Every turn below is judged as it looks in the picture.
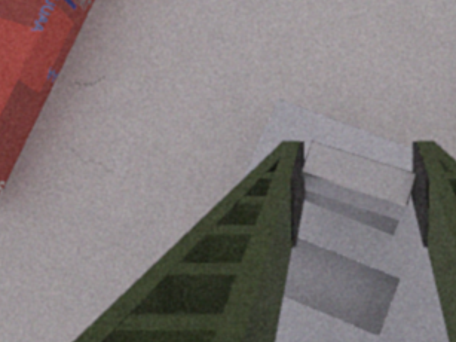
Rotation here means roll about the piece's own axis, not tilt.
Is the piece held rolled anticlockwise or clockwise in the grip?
Clockwise
